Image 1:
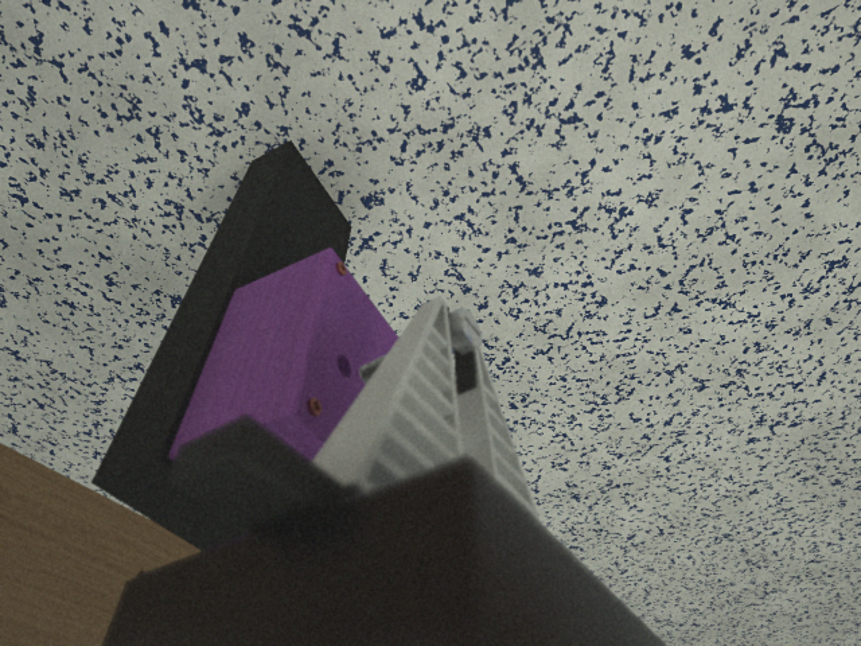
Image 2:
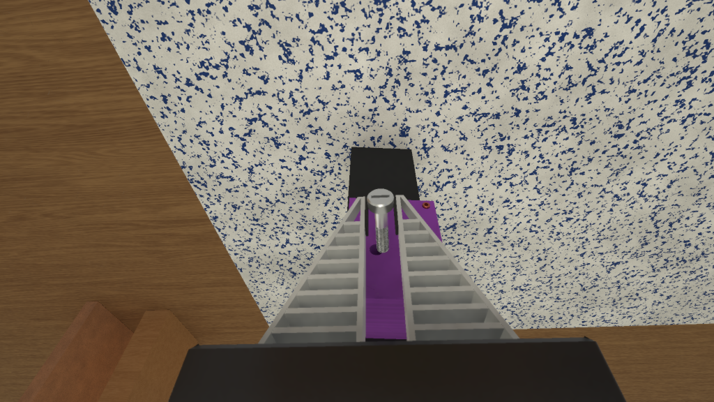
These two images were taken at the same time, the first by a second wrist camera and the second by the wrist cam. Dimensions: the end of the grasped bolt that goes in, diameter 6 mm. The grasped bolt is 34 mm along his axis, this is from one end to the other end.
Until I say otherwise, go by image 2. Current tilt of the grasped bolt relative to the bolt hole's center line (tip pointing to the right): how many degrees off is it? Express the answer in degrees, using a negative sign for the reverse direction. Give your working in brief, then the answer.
Tip at (382,248)
30 mm back along its center line: (380,204)
If it were straight, that would be at (388,204)
The difference has a component of 7.6 px to the left
At about 2.32 px/mm, that's 7.6 / 2.32 = 3.3 mm
Its rear end leans asin(3.3 / 30) = 6° that way, so its tip points to the right
Answer: 6

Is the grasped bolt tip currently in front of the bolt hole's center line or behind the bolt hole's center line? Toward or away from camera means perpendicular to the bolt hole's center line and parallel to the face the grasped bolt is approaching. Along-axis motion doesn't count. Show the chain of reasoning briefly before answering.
Image 2: tip at (382,248), bolt hole at (376,249)
Image 1: tip at (365,376), bolt hole at (344,366)
Let g be the gap along the axis, d the offset away from image 2's camera, and s the offset to the right in image 2
s ≈ 3.2 mm
In image 2 it looks 0.9 mm out along the axis: 0.63 g + 0.77 d - 0.01 s = 0.9
In image 1 it looks 4.6 mm out along the axis: 0.89 g + 0.38 d + 0.26 s = 4.6
Solving: g = 5.7 mm, d = -3.5 mm
Answer: in front
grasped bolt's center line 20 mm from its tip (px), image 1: (425,348)
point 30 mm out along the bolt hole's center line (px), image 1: (439,331)
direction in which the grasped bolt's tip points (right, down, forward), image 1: [-0.83, 0.40, 0.38]
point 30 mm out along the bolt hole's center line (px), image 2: (380,207)
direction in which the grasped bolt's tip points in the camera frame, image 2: [0.07, 0.74, 0.67]
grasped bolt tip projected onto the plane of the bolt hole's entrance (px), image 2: (381,255)
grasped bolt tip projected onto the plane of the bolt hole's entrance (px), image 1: (348,382)
